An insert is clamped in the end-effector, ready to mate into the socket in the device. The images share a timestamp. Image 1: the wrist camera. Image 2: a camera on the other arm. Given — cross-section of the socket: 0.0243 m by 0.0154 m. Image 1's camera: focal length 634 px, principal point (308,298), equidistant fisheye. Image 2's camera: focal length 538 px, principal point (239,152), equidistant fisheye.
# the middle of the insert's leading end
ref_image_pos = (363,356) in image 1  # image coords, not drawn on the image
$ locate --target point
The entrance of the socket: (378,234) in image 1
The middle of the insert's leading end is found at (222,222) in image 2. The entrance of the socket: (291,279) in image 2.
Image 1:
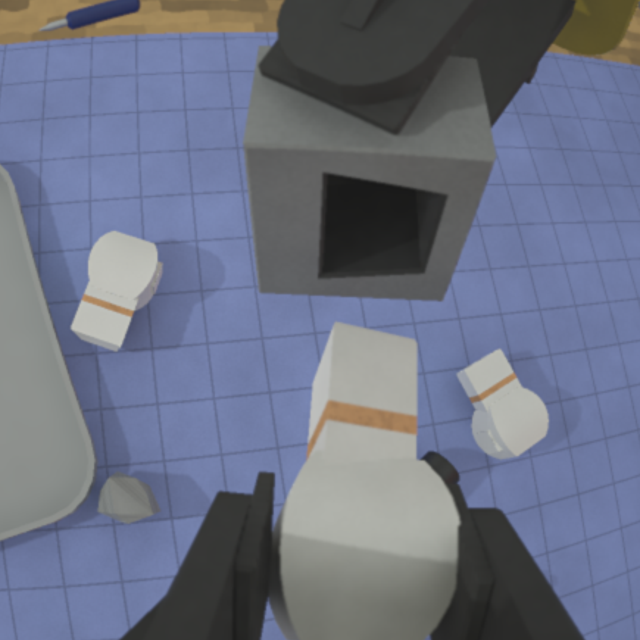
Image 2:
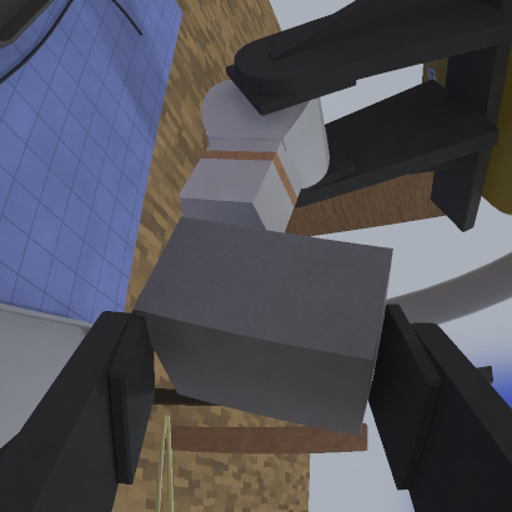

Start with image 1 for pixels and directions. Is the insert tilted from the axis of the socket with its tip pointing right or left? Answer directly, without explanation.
Right
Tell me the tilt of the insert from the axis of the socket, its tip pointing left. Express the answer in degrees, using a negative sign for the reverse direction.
-1.8
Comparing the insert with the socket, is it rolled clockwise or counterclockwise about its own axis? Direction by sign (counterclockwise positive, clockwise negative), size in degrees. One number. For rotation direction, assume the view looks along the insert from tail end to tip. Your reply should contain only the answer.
-6.8
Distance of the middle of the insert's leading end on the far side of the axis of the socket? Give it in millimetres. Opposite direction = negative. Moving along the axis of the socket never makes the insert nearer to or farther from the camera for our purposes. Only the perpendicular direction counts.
17.2
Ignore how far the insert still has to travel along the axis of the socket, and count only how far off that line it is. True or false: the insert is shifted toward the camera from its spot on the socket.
False
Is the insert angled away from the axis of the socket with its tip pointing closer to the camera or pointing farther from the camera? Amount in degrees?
Farther, 1.0°
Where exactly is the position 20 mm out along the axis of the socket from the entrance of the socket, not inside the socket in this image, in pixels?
(379,362)
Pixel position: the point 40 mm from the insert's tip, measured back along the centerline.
(348,616)
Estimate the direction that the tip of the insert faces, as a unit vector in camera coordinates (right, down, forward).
[0.08, -0.86, 0.51]
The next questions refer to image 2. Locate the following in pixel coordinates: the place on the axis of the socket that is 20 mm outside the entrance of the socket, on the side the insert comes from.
(316,201)
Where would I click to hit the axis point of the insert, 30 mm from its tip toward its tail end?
(266,134)
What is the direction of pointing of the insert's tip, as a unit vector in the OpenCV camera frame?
[-0.33, 0.62, -0.72]
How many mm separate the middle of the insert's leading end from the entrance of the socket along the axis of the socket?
11.2 mm
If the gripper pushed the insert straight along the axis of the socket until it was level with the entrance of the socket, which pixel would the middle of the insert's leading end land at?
(203,264)
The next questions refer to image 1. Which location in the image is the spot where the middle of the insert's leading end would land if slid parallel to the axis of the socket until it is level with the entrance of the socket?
(363,295)
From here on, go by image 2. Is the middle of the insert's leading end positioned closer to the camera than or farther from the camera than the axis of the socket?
Farther
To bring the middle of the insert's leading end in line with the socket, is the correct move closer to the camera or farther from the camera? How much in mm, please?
Closer, 6.3 mm
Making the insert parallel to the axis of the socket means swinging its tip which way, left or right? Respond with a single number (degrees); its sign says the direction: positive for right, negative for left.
1.4
